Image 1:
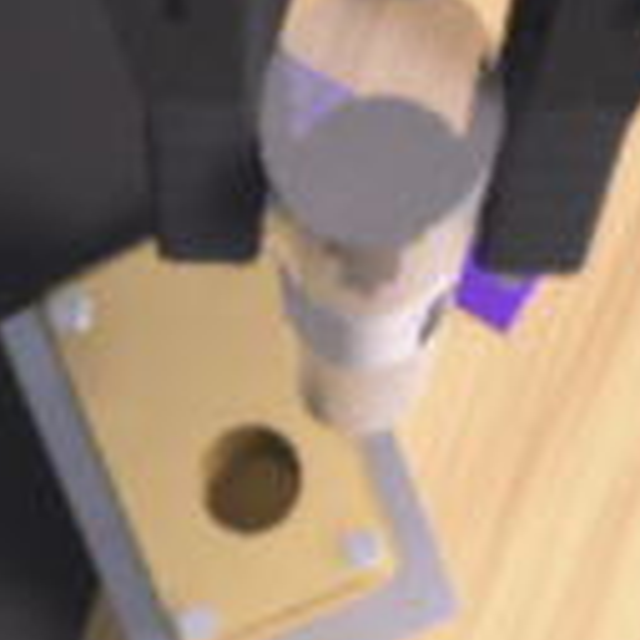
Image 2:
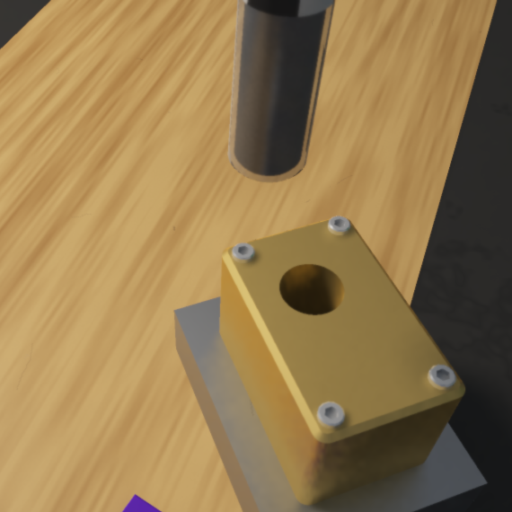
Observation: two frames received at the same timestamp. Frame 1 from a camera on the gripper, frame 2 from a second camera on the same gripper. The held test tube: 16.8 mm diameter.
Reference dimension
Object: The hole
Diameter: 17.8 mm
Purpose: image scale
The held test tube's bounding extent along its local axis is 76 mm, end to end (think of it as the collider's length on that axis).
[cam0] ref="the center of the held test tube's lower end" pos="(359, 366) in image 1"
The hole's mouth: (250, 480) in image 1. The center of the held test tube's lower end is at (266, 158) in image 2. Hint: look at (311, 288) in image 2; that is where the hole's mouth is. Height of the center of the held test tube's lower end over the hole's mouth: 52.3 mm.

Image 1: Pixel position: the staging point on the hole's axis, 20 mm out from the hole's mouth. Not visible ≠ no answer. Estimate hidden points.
(244, 460)

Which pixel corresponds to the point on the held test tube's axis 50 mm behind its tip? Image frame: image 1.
(370, 236)

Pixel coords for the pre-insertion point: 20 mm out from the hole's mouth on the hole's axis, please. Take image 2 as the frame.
(321, 240)

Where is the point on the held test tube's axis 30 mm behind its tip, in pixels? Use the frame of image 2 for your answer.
(282, 32)

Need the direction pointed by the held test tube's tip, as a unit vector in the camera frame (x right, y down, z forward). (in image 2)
[0.00, 0.64, 0.77]

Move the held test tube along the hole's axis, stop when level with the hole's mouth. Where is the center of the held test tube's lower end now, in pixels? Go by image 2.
(253, 303)

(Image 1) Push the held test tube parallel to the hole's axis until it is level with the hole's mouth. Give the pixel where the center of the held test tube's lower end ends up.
(347, 439)

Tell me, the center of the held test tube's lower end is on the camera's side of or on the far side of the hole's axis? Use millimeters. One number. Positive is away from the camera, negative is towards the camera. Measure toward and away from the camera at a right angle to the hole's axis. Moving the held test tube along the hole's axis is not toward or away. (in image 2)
-8.1

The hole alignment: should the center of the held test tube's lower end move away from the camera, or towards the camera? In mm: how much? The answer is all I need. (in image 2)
Away, 8.1 mm

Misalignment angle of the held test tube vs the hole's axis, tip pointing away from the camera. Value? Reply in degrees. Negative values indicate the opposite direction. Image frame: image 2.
0

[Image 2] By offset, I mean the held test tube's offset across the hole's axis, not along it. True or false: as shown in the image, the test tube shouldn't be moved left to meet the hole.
True

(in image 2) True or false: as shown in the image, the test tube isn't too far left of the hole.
False
